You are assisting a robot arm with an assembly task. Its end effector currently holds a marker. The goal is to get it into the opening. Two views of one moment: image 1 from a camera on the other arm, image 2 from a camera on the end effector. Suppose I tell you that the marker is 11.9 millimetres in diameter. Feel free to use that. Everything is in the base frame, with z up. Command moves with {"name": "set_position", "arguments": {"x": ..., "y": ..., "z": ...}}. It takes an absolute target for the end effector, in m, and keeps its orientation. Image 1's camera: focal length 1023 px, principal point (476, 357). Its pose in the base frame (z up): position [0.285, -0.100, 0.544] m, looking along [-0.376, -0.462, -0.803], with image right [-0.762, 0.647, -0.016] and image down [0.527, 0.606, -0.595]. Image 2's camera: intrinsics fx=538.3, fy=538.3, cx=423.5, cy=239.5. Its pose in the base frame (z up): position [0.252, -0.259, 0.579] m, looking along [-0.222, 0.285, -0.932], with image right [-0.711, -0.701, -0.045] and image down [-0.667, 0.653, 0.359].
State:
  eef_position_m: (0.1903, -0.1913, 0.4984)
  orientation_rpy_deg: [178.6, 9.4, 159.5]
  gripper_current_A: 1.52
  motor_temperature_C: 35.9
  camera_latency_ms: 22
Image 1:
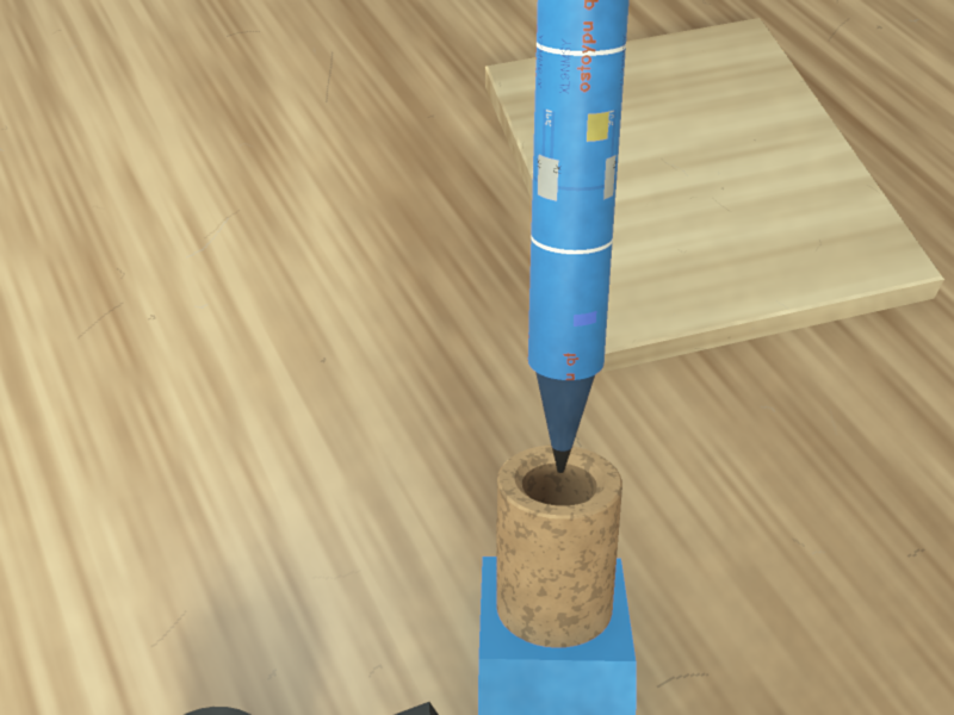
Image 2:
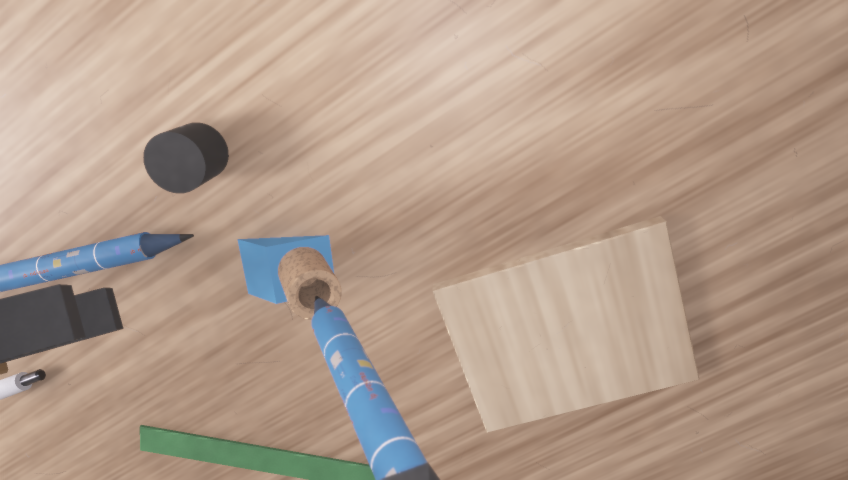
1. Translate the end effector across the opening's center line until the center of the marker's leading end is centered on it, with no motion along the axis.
{"name": "set_position", "arguments": {"x": 0.1905, "y": -0.1913, "z": 0.4985}}
